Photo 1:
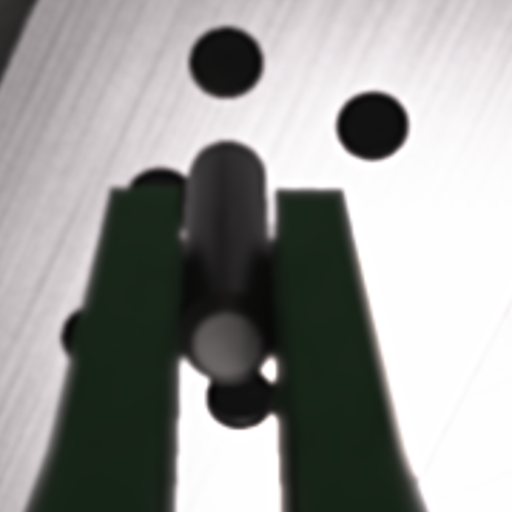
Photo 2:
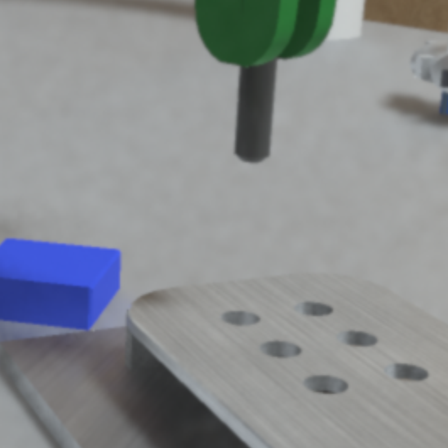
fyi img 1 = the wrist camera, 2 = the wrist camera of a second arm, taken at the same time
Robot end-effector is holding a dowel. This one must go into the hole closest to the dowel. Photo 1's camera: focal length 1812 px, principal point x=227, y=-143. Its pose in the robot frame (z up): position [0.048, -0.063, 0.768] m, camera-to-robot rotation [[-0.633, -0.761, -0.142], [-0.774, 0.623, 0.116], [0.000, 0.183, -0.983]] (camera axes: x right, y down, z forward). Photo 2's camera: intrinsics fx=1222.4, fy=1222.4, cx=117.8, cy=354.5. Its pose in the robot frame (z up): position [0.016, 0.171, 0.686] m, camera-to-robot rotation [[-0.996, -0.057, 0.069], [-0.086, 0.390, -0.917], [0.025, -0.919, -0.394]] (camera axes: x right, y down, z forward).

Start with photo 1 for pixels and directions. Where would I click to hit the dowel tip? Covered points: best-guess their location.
x=227, y=172
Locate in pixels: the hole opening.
x=226, y=63
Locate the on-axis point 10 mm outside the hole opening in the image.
x=226, y=96
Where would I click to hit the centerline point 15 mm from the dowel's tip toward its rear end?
x=227, y=250
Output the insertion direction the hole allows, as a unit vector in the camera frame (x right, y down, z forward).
[0.00, -0.18, 0.98]
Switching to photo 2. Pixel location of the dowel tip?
x=251, y=159
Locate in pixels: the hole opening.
x=240, y=318
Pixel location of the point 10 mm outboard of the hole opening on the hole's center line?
x=243, y=264
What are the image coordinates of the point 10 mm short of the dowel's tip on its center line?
x=255, y=100
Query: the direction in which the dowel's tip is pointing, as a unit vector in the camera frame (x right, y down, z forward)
[-0.03, 0.92, 0.40]
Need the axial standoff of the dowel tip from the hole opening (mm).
28.6
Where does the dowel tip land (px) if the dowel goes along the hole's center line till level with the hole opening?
x=240, y=317
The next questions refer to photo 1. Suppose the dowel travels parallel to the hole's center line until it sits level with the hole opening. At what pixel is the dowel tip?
x=227, y=63
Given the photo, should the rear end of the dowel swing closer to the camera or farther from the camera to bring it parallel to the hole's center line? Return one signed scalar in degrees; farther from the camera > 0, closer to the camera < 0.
0
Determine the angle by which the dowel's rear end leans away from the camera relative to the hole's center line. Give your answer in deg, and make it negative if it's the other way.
0
